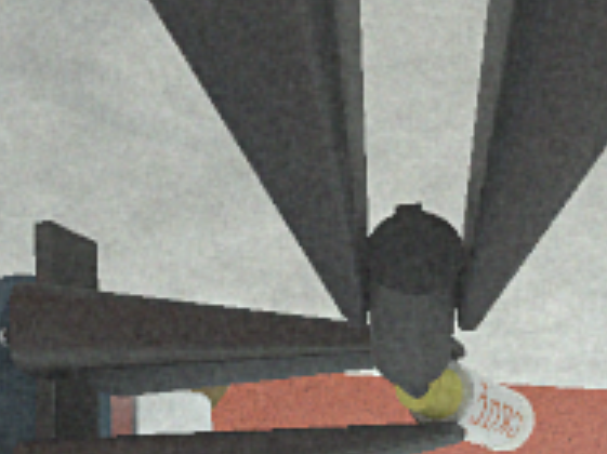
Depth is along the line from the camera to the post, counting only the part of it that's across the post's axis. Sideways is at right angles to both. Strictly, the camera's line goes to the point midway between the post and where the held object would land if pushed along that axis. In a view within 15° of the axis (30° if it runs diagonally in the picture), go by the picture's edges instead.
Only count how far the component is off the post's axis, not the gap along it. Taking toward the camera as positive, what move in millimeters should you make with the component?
-3 mm
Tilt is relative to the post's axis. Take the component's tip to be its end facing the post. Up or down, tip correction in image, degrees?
Up 24.7°
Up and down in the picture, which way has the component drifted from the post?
Up
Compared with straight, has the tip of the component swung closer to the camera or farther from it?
farther
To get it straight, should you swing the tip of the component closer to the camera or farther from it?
closer
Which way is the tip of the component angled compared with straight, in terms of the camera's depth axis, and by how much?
Away from the camera, 15.5°
